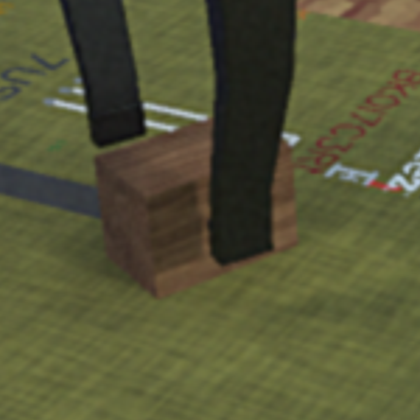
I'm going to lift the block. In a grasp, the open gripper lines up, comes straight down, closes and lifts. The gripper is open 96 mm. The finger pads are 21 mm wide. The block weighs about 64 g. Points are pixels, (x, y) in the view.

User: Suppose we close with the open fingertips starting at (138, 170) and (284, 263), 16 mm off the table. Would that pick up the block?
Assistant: Yes
